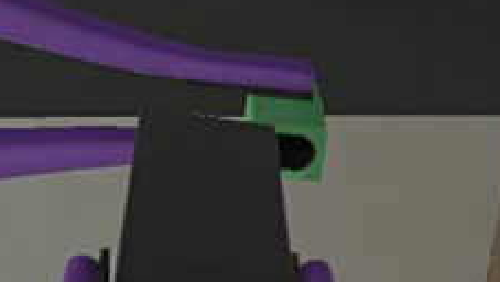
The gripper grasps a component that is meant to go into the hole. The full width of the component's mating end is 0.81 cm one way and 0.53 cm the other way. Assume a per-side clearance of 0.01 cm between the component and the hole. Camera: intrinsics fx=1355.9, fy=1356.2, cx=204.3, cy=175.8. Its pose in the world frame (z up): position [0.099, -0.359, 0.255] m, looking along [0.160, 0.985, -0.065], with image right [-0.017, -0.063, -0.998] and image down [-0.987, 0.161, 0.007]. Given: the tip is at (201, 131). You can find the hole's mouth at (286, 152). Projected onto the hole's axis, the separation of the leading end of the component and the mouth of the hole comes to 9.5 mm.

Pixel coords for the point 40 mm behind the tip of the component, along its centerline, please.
(199, 250)
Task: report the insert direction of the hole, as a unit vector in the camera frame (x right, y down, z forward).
[0.02, -0.37, 0.93]
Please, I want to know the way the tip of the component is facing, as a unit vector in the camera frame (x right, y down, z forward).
[0.01, -0.37, 0.93]
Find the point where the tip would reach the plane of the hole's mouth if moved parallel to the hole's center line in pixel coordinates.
(202, 109)
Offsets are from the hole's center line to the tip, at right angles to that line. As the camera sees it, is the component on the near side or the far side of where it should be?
the near side
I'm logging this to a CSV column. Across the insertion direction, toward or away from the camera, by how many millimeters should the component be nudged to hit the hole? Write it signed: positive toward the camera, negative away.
-7.1
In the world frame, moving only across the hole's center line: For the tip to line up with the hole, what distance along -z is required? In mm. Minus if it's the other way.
+12.6
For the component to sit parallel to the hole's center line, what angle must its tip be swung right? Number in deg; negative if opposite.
+1
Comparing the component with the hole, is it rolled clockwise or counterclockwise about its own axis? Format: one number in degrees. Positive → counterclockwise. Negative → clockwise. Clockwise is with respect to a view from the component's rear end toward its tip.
-3
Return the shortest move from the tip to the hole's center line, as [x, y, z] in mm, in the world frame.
[-6.0, 2.4, -12.6]
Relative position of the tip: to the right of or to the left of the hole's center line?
Left
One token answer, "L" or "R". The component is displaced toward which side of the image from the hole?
L
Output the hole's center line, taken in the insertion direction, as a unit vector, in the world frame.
[0.51, 0.86, -0.08]
